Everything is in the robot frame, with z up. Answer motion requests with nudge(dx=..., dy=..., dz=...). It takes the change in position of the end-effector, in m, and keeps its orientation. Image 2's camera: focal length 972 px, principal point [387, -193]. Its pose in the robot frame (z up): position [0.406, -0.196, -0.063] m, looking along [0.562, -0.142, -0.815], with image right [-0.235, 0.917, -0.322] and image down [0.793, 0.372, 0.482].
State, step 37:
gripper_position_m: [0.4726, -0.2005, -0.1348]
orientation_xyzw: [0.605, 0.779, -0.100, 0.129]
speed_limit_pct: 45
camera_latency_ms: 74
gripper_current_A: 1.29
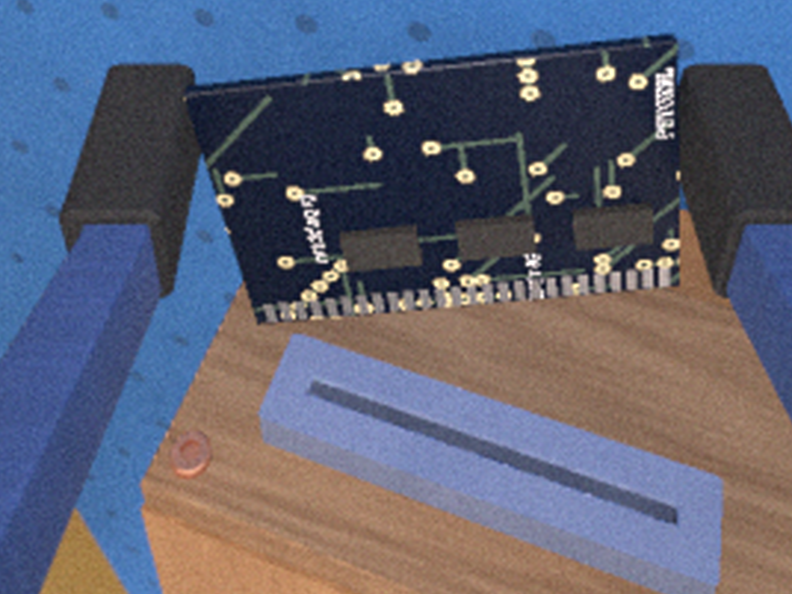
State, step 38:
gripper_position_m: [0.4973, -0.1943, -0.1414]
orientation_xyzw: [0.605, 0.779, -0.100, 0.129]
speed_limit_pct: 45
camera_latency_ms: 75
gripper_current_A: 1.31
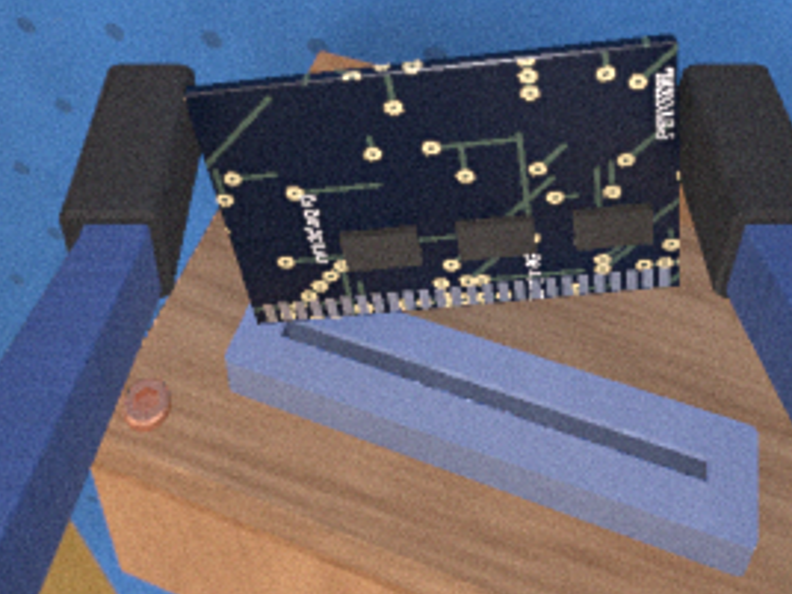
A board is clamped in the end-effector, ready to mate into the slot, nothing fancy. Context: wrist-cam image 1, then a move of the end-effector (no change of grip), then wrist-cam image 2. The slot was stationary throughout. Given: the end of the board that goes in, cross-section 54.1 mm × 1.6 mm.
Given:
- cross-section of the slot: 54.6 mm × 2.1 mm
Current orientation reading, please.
[0.605, 0.779, -0.100, 0.129]
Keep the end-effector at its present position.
nudge(dx=0.0000, dy=0.0000, dz=0.0000)
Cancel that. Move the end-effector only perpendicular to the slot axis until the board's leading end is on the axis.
nudge(dx=-0.0010, dy=0.0040, dz=0.0059)
